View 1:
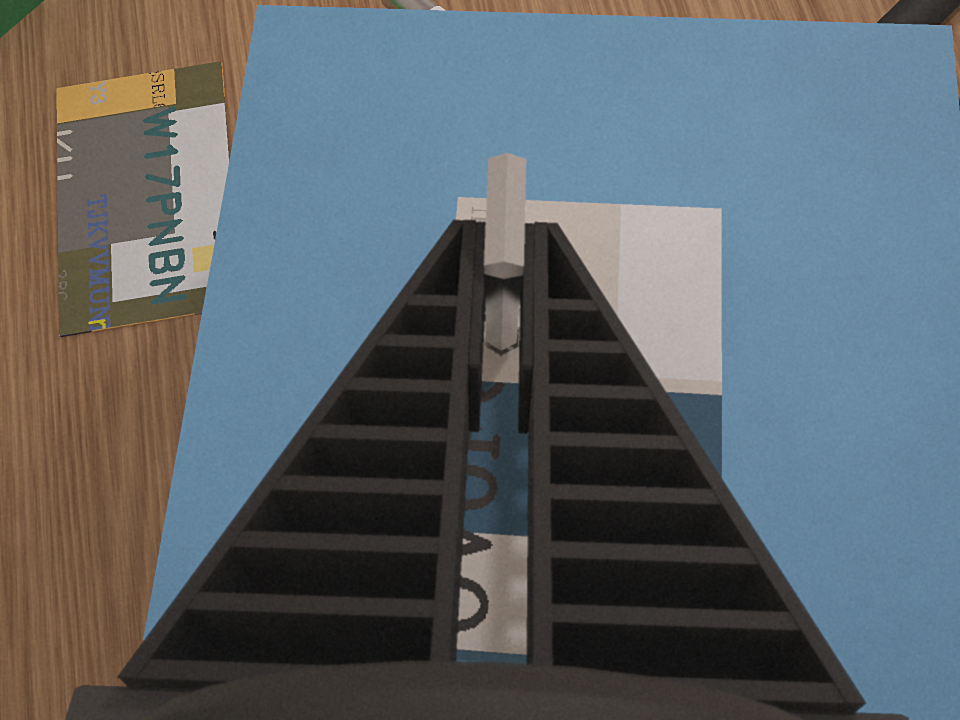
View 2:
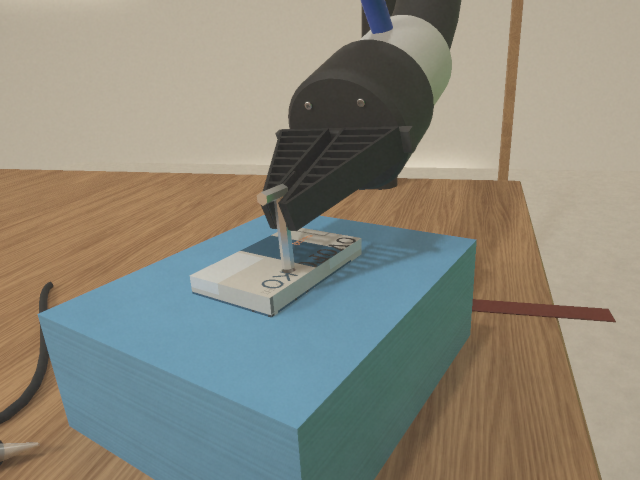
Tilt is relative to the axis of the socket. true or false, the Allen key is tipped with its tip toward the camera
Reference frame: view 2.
true
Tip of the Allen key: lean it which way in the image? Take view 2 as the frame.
Left
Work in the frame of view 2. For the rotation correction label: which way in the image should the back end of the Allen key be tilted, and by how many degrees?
Right, 2°
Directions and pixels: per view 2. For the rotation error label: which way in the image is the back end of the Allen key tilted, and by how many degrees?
Left, 2°
